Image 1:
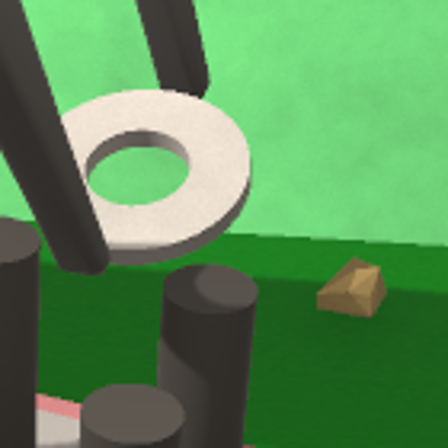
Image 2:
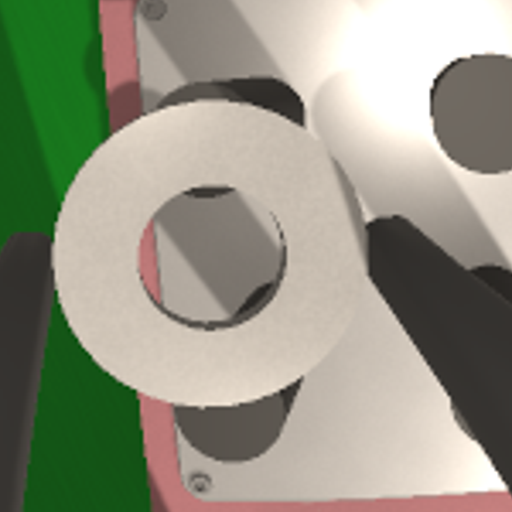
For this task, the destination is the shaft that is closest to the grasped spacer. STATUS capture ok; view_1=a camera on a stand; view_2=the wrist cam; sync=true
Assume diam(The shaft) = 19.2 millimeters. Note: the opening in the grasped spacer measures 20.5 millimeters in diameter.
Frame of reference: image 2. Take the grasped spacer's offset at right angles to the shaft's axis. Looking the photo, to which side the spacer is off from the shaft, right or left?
Right
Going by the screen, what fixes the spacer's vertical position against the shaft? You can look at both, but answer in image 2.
Bring it higher
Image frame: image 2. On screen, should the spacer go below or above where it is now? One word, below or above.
above
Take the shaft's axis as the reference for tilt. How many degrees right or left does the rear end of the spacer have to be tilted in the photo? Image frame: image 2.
18° left.
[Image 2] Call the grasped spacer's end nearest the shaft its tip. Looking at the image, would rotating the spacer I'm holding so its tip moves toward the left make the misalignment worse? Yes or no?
Yes
